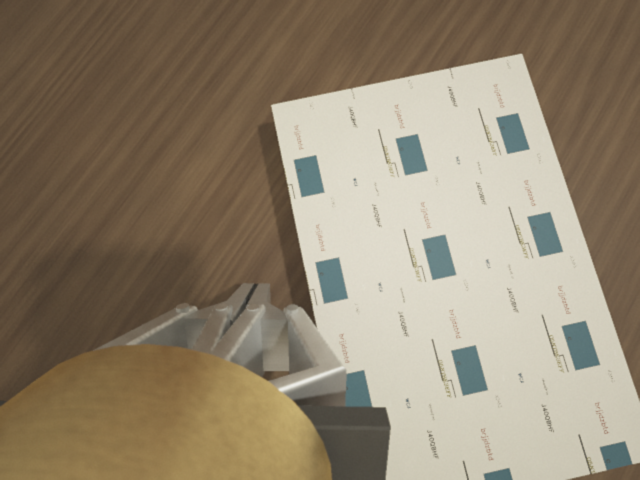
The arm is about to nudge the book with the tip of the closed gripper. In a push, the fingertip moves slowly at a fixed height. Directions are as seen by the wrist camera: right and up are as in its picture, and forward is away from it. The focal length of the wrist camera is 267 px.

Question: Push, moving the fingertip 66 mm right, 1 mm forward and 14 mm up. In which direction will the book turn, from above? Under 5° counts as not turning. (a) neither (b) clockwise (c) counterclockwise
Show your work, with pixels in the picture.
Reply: The push goes from (257, 304) to (388, 275).
In the picture, it goes mostly right.
The center of mass is at (438, 267).
The push's line passes through the center of mass.
Pushing right, through the center of mass, slides it with almost no turn.
Answer: a

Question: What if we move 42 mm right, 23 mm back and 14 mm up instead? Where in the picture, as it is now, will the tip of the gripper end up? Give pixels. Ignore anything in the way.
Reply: (344, 285)
